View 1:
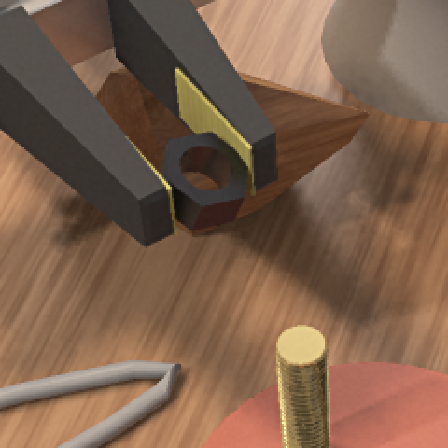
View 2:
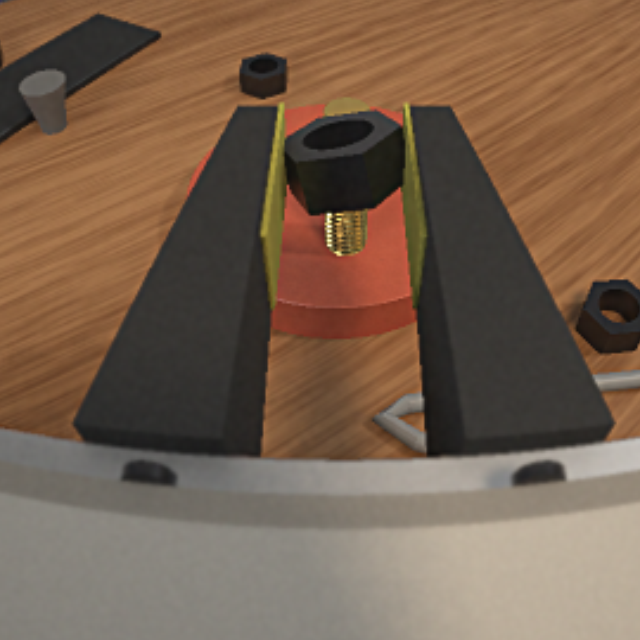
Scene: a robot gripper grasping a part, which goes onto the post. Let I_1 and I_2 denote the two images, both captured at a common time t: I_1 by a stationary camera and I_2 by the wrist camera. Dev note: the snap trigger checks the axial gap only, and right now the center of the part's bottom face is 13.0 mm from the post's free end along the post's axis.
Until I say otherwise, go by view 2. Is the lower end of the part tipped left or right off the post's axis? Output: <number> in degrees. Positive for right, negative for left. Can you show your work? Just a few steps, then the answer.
Lower end at (350, 186)
10 mm back along its center line: (338, 135)
If it were straight, that would be at (350, 141)
The difference has a component of 12.7 px left
At about 5.91 px/mm, that's 12.7 / 5.91 = 2.1 mm
Its top leans asin(2.1 / 10) = 12° that way, so its lower end points right
=> 12

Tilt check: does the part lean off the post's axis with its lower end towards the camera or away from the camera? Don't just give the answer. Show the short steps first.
If it were straight, the part would be seen about 49° from end-on
It's seen about 64° from end-on
Its top leans 64 - 49 = 15° away from the camera, so its lower end points towards the camera
=> towards

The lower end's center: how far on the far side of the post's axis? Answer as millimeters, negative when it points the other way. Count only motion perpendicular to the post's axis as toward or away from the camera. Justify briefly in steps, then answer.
View 2: lower end at (350, 186), post at (347, 110)
View 1: lower end at (195, 193), post at (301, 344)
Let g be the gap along the axis, d the offset away from view 2's camera, and s the offset to the right in view 2
s ≈ 0.8 mm
In view 2 it looks -13.5 mm out along the axis: 0.82 g + 0.57 d = -13.5
In view 1 it looks 36.4 mm out along the axis: 0.61 g - 0.68 d - 0.41 s = 36.4
Solving: g = 13.0 mm, d = -42.4 mm
=> -42.4
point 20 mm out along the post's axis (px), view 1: (298, 288)
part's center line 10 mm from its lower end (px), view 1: (206, 168)
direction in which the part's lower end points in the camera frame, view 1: [-0.31, 0.52, 0.79]
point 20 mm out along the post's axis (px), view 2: (347, 36)
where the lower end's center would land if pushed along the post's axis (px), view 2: (349, 237)
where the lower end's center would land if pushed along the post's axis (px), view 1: (200, 230)

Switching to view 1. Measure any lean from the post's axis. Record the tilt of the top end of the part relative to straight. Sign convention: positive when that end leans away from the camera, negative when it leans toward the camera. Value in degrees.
-7°

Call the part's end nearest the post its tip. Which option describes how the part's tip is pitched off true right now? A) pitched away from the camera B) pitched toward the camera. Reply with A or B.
A

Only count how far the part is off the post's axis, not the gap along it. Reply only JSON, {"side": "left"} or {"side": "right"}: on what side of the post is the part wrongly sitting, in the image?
{"side": "left"}
